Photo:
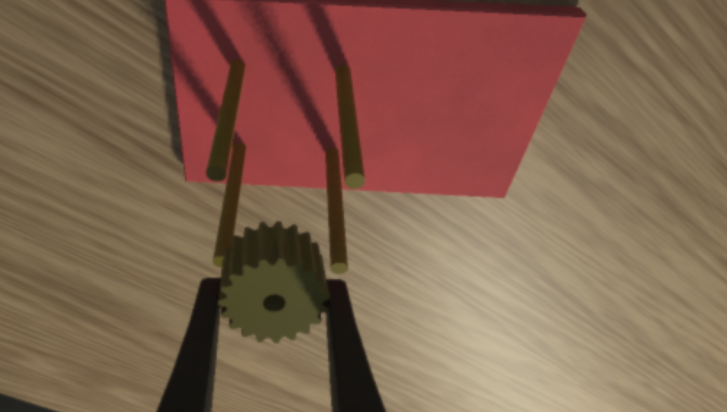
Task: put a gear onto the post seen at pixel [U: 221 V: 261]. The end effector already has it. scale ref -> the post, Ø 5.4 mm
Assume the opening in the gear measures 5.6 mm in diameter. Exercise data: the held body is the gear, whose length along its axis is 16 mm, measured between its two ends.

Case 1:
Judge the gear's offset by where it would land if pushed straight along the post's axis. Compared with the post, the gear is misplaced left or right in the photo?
Right
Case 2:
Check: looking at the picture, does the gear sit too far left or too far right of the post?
Too far right
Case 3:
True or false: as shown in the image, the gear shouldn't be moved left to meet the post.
False
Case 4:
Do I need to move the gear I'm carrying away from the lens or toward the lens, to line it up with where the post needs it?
I need to move it away from the lens.
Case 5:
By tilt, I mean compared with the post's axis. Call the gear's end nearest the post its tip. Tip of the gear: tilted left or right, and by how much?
Left by 3°
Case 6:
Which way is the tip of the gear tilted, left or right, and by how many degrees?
Left, 3 degrees
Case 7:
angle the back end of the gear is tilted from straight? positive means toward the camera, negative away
+13°
